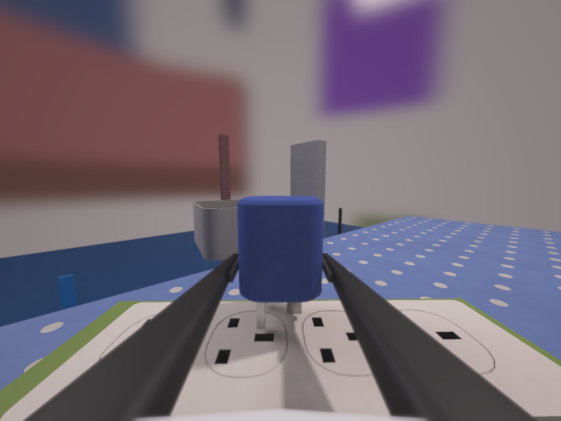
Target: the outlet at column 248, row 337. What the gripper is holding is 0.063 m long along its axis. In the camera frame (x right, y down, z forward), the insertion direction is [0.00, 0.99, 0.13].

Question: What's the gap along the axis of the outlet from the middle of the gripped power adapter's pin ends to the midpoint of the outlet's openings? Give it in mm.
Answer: 3 mm

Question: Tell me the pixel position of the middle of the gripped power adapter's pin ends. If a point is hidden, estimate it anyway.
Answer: (280, 312)

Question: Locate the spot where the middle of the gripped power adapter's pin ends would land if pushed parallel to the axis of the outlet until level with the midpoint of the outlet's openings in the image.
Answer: (280, 317)

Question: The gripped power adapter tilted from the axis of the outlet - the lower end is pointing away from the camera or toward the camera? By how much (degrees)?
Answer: 0°

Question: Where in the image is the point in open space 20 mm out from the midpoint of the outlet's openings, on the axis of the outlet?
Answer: (247, 298)

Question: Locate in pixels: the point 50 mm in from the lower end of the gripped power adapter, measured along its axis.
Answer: (280, 223)

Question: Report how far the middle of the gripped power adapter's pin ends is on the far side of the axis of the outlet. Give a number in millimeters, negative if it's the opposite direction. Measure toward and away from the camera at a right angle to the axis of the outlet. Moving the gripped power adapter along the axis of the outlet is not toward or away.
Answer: 14

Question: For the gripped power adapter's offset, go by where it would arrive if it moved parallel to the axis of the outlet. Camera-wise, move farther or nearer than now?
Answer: Nearer

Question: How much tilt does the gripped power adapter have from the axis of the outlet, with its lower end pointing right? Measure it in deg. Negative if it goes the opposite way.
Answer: 0

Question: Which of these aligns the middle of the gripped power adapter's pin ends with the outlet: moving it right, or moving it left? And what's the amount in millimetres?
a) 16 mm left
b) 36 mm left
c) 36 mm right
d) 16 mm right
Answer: a

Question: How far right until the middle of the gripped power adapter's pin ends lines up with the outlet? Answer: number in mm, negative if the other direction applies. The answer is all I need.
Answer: -16
